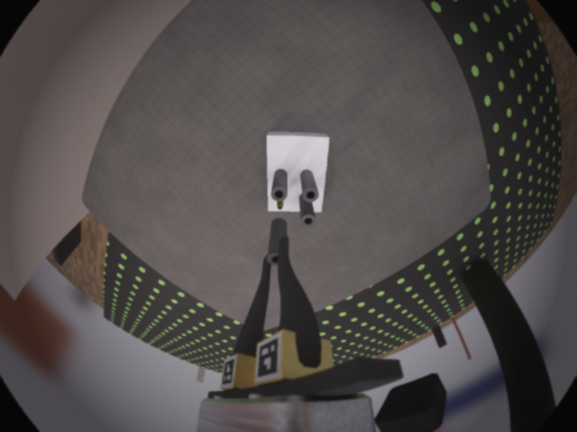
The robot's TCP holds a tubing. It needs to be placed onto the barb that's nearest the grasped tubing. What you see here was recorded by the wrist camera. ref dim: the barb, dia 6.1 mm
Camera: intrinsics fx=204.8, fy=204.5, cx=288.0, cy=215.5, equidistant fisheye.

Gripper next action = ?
It's lined up and straight, so push it straight on.

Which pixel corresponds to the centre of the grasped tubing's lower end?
(279, 223)

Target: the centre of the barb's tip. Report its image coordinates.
(279, 207)

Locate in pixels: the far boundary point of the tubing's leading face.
(278, 230)

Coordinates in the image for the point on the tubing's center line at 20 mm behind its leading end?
(277, 241)

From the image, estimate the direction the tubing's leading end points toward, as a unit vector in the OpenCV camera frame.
[0.00, -0.55, 0.83]

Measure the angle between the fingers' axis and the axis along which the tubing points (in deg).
0

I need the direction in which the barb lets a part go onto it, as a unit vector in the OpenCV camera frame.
[0.00, -0.55, 0.84]
